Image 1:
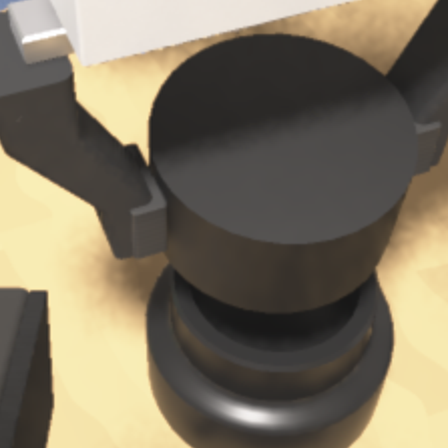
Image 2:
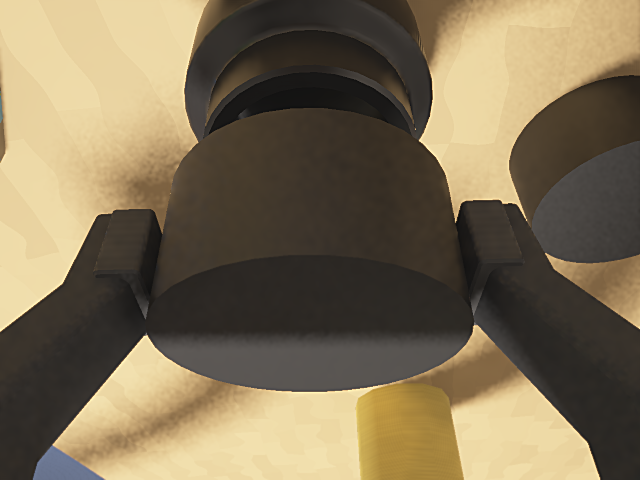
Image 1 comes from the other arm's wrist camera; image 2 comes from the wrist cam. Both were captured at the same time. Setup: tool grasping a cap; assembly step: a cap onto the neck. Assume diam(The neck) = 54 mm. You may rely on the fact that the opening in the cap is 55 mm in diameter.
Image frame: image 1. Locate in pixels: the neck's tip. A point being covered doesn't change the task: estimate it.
x=274, y=276
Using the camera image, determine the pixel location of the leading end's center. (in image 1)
x=269, y=205
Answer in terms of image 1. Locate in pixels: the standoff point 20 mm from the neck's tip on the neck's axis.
x=280, y=228
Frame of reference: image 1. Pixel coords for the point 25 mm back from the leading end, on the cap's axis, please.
x=279, y=142
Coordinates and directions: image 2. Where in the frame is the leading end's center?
x=310, y=211
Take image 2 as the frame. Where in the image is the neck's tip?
x=310, y=162
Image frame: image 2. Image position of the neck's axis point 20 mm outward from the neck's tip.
x=311, y=222
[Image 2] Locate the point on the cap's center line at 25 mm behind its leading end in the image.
x=310, y=316
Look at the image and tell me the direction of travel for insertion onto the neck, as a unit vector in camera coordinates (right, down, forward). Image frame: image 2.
[-0.03, -0.77, 0.64]
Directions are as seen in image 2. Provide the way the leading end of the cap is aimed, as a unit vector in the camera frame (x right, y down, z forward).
[-0.01, -0.83, 0.56]
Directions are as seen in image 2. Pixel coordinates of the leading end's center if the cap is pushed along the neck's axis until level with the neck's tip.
x=309, y=144
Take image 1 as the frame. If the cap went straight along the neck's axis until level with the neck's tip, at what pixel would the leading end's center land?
x=263, y=258
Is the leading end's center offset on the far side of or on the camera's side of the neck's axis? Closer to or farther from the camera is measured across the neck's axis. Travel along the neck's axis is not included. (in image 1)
Far side
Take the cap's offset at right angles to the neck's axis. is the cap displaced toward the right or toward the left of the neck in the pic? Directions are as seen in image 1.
toward the left
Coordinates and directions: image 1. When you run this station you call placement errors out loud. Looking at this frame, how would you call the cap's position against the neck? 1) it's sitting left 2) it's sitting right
1
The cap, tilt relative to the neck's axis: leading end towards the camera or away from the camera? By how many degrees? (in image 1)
Away, 5 degrees
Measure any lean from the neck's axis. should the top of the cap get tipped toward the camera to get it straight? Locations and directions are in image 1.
no
